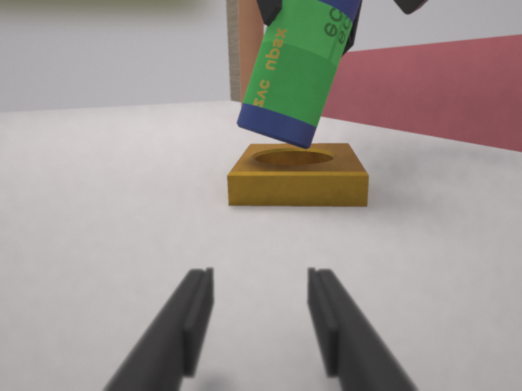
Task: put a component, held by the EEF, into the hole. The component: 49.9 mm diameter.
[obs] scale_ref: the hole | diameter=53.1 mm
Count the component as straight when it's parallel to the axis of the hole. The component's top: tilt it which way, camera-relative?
Toward the camera.
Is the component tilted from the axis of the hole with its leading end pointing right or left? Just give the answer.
left
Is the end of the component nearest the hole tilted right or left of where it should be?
left
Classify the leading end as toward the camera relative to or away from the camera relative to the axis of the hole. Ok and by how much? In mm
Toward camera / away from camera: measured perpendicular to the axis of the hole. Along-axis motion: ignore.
Hard to tell from this view: probably between 15.0 mm toward and 0.0 mm. A closer look or another angle would help.
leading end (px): (272, 138)
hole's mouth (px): (293, 155)
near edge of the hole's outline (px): (294, 164)
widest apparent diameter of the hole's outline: 79 px
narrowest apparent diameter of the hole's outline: 16 px
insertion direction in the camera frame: [0.03, 0.96, 0.29]
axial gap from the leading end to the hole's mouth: 13.6 mm
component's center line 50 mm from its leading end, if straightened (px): (270, 56)
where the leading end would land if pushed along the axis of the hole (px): (272, 158)
